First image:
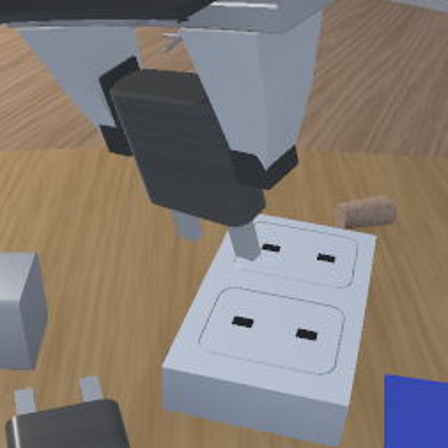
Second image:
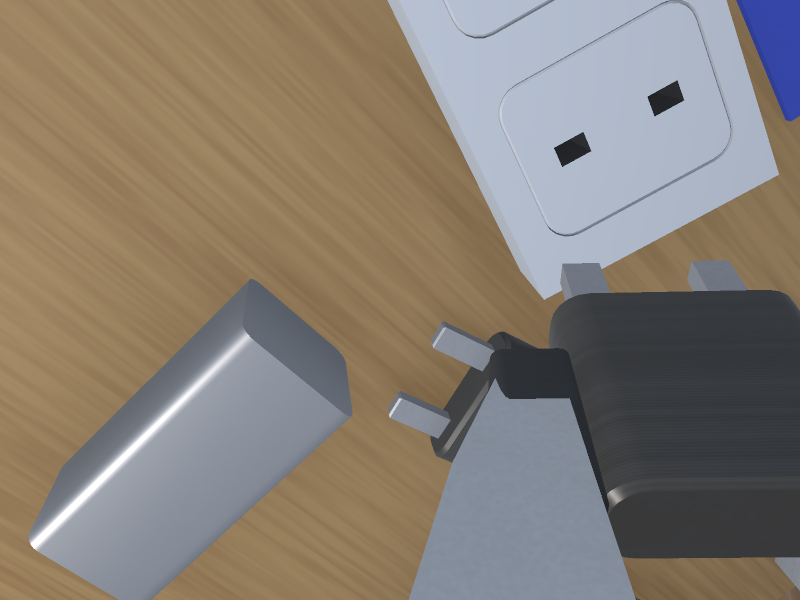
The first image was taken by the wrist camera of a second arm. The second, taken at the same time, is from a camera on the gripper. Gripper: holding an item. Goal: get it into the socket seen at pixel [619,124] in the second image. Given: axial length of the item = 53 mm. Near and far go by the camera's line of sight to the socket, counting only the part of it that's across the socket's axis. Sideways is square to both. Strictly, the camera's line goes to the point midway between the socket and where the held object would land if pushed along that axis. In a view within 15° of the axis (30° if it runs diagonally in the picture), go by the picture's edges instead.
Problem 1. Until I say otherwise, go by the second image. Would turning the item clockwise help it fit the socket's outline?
No.
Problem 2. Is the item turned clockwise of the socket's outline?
Yes.
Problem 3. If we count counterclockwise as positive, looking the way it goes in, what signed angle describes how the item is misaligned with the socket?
-25°
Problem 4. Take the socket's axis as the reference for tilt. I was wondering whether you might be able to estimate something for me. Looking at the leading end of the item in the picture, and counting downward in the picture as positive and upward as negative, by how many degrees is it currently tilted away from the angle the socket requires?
-16°
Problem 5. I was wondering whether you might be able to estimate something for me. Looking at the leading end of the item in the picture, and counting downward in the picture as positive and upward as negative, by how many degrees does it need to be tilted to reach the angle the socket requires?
+16°
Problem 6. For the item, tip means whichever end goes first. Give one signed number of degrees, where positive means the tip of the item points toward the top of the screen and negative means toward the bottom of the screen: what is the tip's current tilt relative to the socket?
16
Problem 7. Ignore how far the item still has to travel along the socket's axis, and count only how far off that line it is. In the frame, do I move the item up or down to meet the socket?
up
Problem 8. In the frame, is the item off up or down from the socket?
down
